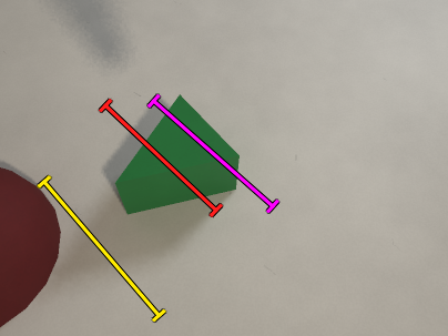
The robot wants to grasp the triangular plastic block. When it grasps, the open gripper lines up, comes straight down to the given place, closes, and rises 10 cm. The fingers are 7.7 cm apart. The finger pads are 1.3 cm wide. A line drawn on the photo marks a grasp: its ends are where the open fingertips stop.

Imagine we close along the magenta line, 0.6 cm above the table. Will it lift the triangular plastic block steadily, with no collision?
Yes.
